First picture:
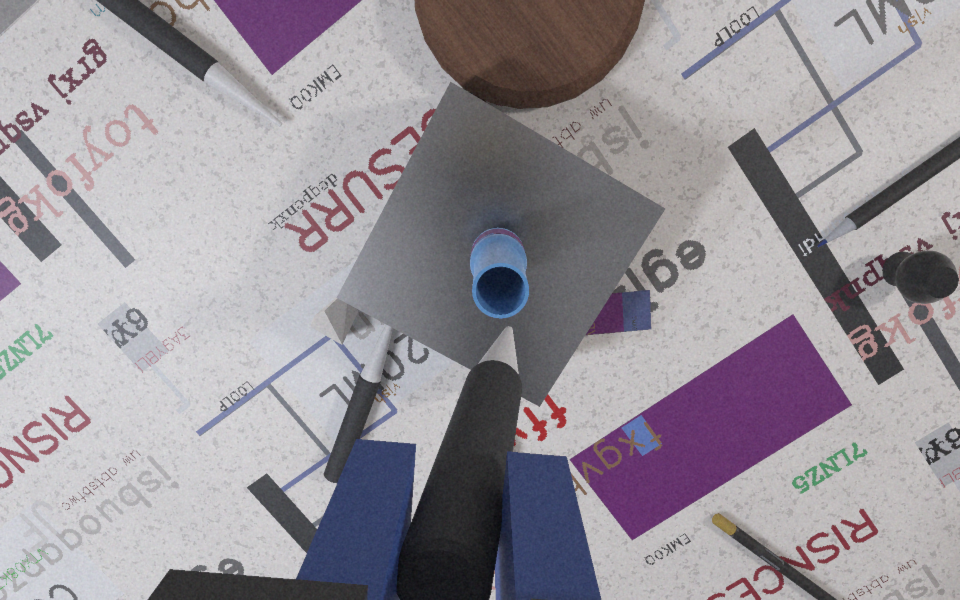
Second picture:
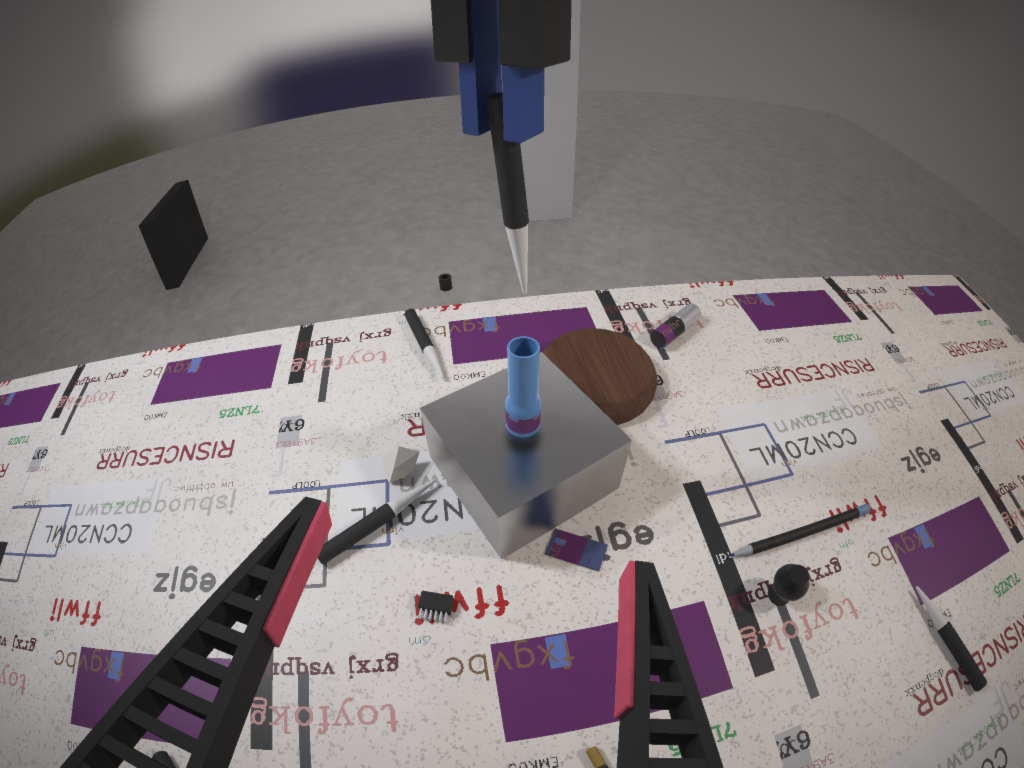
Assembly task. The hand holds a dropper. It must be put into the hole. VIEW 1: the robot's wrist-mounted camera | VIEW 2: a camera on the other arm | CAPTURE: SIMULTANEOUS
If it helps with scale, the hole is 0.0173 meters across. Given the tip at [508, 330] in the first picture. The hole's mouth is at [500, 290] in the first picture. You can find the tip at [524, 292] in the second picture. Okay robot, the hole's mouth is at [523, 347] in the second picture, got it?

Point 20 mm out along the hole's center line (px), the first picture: [501, 305]
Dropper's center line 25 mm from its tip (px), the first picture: [500, 359]
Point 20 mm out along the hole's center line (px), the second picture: [523, 321]
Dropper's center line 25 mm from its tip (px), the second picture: [520, 253]
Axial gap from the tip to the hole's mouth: 41.9 mm
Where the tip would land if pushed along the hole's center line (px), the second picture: [524, 349]
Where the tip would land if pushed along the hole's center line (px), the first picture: [505, 295]

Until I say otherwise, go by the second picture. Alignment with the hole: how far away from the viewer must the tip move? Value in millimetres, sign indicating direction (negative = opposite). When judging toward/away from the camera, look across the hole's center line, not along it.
2.1

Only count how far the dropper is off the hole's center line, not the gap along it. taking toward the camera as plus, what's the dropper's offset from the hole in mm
+2.1 mm

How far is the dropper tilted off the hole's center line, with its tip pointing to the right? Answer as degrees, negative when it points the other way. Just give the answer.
6

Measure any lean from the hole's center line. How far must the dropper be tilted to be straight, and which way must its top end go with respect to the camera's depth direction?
2 degrees, top end toward the camera

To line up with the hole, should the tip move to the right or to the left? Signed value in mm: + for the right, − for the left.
-0.7

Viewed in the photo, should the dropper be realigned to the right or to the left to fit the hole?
Left
